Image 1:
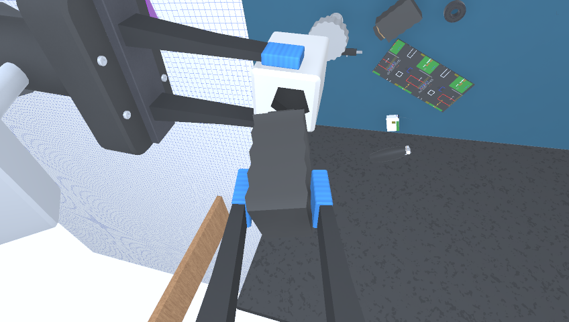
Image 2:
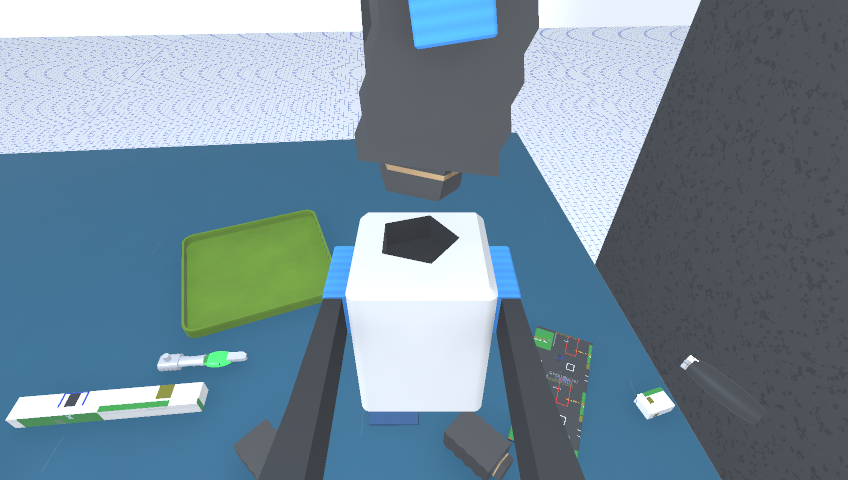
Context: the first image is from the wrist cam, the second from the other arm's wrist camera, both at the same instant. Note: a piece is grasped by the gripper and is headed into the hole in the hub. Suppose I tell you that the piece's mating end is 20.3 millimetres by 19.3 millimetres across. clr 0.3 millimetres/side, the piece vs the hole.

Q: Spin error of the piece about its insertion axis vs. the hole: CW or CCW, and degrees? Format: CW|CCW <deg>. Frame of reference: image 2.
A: CCW 9.1
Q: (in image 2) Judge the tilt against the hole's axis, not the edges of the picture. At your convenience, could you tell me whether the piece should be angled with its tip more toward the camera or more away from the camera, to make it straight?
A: Away
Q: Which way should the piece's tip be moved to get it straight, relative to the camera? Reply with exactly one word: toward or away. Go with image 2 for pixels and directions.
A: away
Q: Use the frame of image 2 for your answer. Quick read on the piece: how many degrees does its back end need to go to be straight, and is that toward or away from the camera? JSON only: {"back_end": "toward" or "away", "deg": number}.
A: {"back_end": "toward", "deg": 11.4}
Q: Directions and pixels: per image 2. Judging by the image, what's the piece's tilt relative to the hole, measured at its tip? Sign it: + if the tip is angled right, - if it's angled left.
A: -10.0°
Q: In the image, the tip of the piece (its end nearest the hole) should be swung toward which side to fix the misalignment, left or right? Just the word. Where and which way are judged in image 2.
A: right
